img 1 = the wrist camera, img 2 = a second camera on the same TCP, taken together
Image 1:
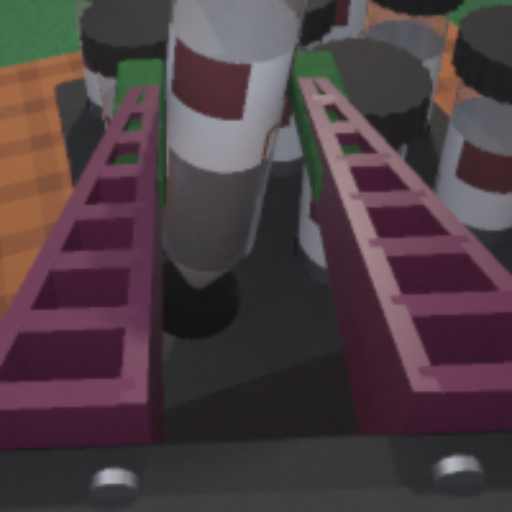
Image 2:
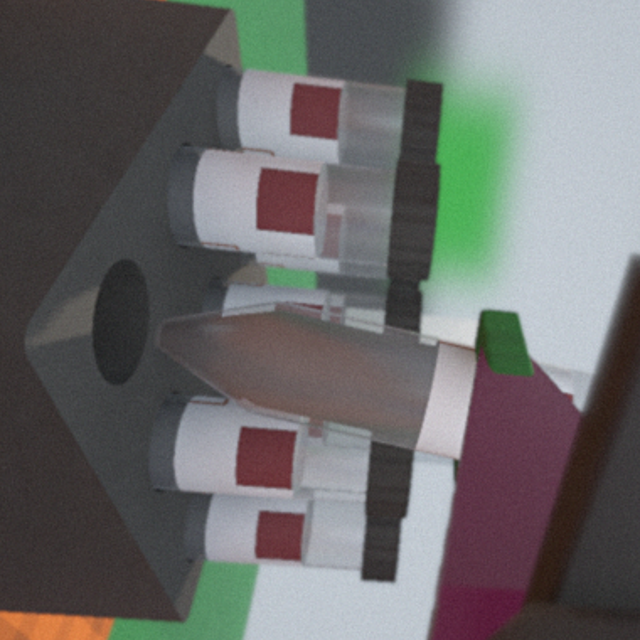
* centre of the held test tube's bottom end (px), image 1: (198, 277)
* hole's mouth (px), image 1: (192, 294)
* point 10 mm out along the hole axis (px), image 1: (191, 271)
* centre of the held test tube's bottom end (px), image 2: (161, 333)
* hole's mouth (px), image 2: (123, 322)
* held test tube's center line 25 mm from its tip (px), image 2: (277, 359)
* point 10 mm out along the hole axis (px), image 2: (172, 326)
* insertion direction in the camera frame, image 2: [-0.99, -0.09, -0.07]
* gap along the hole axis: 8 mm
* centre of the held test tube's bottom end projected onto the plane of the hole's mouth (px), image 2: (124, 330)
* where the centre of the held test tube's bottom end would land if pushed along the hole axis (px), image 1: (198, 295)
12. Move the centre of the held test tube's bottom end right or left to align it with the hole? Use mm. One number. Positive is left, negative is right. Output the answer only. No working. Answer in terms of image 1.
2
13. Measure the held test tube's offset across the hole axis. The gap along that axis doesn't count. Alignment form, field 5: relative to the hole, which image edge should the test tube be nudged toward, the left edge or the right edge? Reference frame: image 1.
Left edge
